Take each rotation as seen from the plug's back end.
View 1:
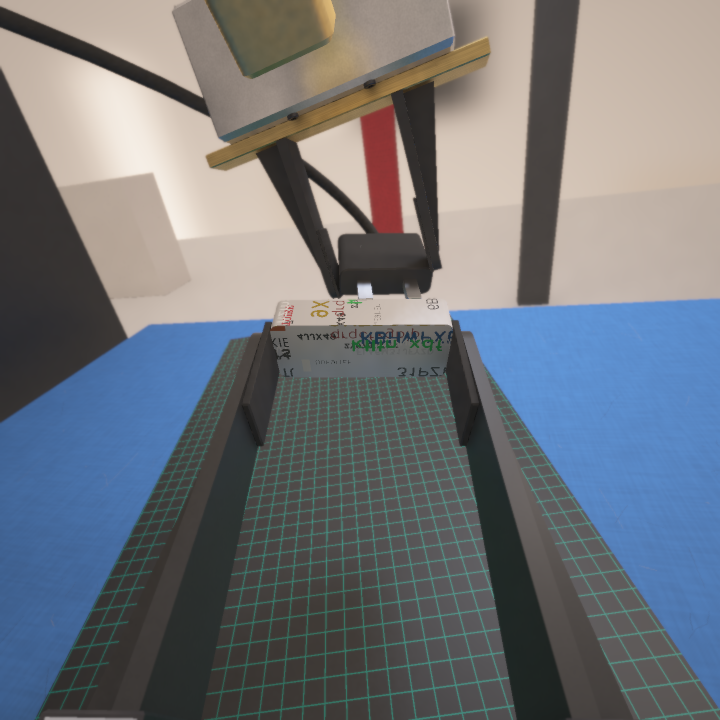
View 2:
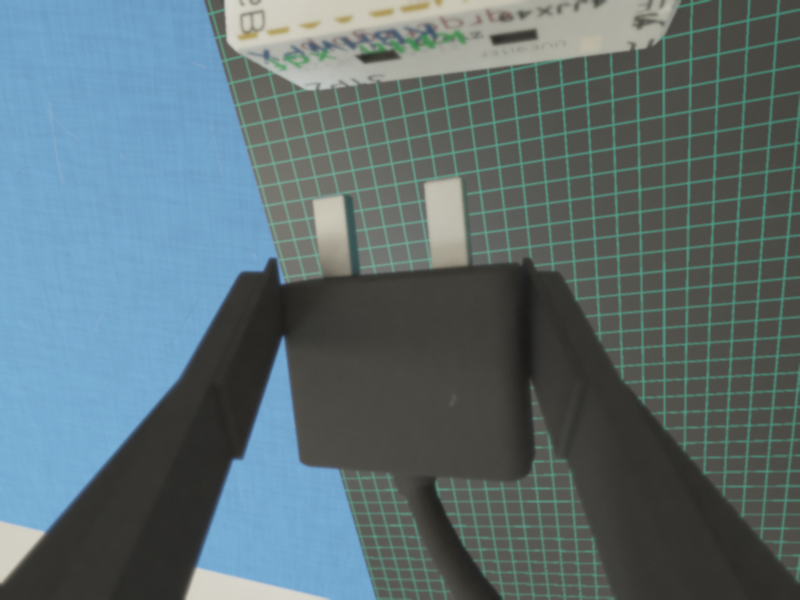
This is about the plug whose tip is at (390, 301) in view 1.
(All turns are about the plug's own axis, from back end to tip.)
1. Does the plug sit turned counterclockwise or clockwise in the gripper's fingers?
Counterclockwise
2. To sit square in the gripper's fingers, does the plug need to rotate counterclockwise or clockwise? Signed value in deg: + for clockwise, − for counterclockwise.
21
